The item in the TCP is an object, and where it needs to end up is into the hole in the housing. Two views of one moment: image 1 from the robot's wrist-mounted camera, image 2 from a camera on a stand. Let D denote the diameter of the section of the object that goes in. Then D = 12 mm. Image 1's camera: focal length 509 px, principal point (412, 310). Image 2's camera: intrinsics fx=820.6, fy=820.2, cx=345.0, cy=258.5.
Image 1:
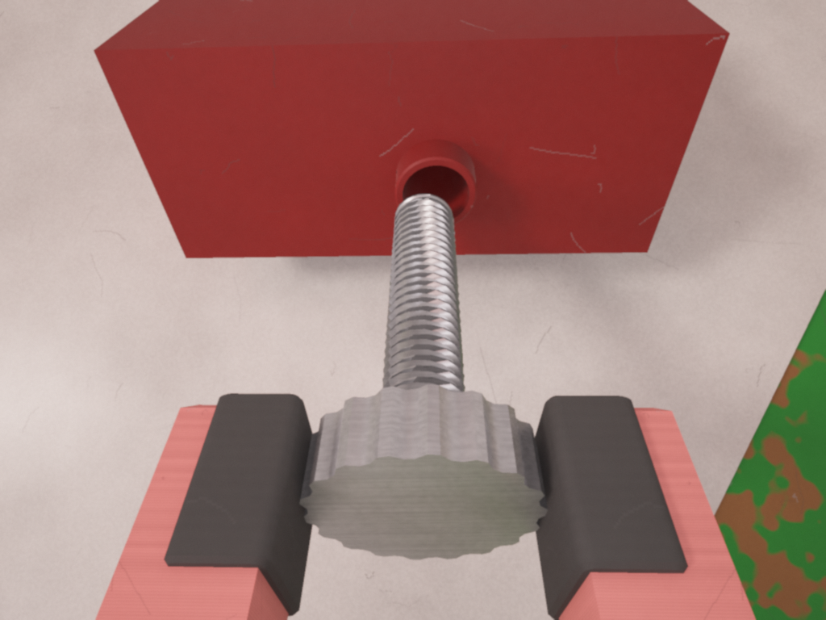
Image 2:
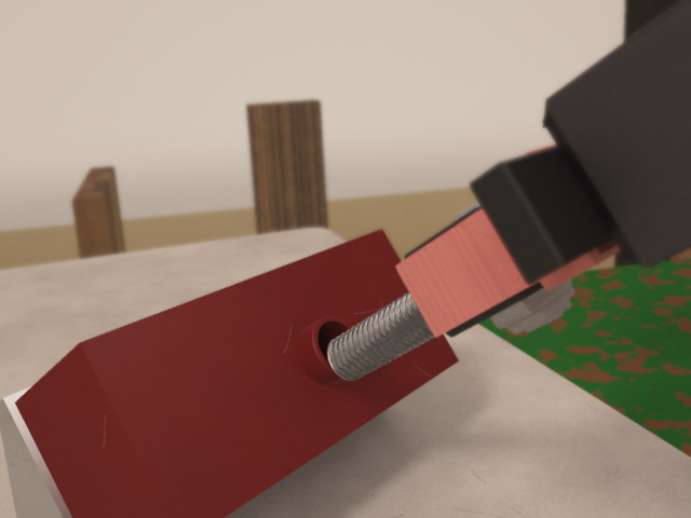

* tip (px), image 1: (424, 217)
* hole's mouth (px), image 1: (435, 195)
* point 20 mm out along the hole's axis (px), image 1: (437, 260)
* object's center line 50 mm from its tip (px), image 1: (423, 438)
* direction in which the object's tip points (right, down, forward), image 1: [0.02, -0.71, 0.70]
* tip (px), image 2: (344, 359)
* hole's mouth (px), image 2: (338, 344)
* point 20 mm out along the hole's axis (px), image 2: (389, 313)
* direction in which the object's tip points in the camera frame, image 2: [-0.62, 0.44, 0.65]
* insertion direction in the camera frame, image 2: [-0.62, 0.44, 0.65]
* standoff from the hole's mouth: 1.6 mm
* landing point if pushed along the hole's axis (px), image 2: (340, 362)
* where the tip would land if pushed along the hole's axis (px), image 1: (424, 213)
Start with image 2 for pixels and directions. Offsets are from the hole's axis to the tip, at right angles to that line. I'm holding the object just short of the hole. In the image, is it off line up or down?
down
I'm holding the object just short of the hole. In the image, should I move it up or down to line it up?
up
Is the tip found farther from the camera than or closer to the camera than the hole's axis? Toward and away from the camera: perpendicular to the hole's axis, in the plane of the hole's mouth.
closer
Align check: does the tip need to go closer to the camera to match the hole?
no
